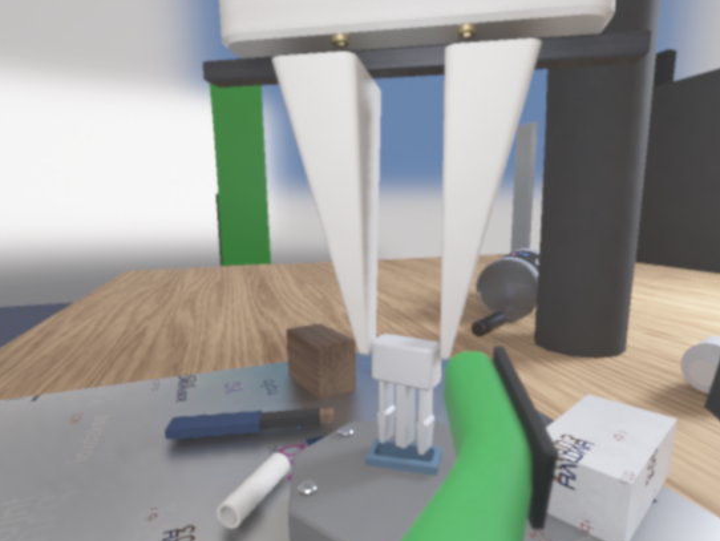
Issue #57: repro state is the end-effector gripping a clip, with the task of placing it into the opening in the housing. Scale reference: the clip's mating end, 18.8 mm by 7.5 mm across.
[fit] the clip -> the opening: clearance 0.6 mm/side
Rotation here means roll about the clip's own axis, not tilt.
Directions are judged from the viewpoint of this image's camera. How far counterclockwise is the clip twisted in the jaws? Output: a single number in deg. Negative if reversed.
-19
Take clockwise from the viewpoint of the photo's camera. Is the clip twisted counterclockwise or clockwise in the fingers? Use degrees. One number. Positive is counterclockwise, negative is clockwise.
-19
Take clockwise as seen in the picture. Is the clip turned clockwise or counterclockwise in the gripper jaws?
Clockwise
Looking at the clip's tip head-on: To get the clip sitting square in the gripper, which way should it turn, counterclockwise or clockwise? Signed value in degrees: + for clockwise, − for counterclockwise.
19
